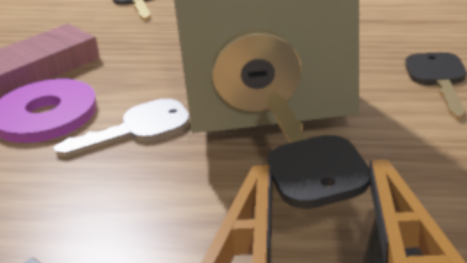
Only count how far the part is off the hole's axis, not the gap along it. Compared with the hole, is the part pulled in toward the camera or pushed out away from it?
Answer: Pushed out
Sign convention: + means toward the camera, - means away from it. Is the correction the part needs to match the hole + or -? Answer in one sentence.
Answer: The correction is +.
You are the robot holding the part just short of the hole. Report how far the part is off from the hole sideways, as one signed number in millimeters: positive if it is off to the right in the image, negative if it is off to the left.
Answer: +3.7 mm
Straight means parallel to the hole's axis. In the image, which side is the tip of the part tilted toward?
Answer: Left
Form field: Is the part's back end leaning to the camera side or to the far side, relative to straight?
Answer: The back end leans 2.5° to the far side.
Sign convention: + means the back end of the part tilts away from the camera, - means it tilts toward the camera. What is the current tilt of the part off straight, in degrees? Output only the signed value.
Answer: +2.5
